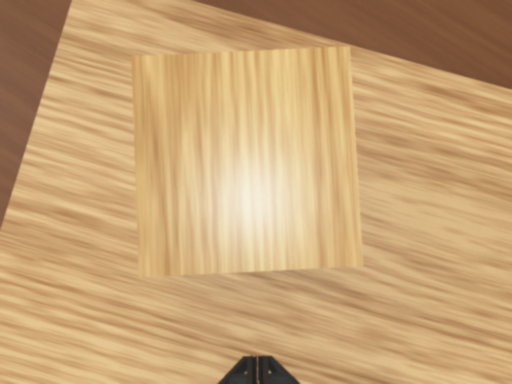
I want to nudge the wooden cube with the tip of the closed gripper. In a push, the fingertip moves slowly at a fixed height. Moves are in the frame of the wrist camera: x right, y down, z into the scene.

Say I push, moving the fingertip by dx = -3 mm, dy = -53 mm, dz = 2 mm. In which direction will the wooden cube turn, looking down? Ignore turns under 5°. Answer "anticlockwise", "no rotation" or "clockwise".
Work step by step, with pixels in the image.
The push goes from (257, 361) to (250, 226).
In the image, it goes mostly up.
The center of mass is at (248, 171).
The push's line passes through the center of mass.
Pushing up, through the center of mass, slides it with almost no turn.
Answer: no rotation

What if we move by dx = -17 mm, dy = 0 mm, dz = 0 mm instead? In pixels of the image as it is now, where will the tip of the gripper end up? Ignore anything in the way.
(214, 361)
